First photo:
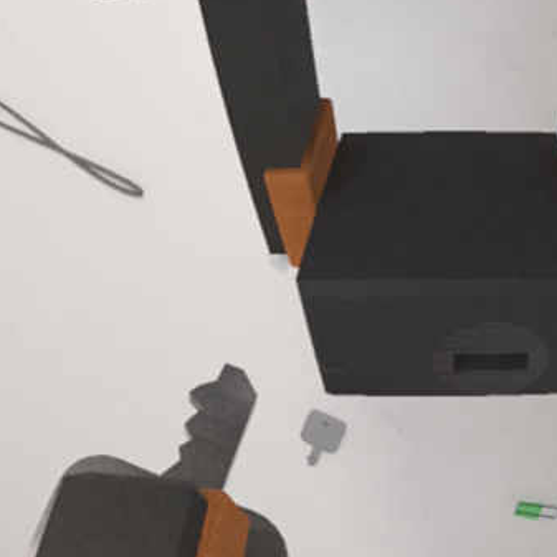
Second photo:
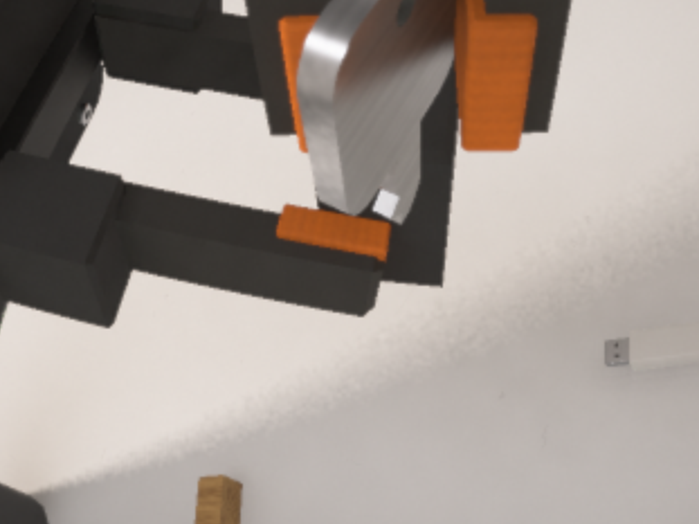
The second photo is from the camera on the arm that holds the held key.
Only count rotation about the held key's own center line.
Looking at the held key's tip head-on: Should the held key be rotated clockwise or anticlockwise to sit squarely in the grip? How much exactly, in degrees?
Clockwise, 27°
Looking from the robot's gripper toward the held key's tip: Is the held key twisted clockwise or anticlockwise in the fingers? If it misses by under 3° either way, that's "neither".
Clockwise
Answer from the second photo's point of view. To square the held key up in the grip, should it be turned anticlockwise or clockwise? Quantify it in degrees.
Anticlockwise, 27°
